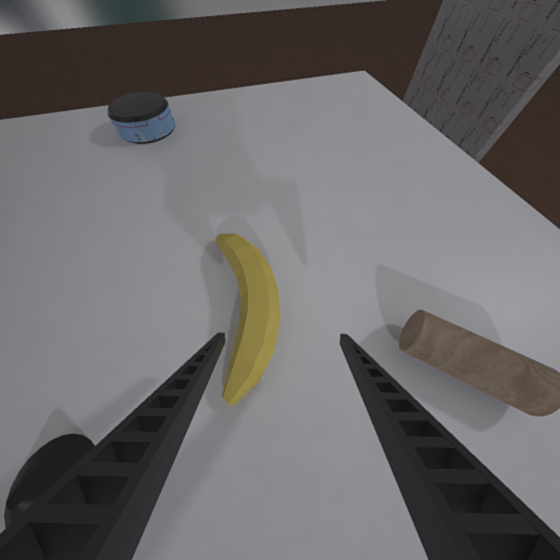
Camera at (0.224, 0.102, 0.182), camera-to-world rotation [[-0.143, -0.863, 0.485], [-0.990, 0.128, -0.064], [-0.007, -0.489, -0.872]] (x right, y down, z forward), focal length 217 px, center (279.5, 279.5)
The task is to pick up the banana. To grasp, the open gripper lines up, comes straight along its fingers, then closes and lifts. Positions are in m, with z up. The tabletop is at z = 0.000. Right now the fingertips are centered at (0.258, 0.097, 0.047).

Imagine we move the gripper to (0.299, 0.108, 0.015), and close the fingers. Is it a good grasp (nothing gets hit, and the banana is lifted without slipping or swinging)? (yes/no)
yes
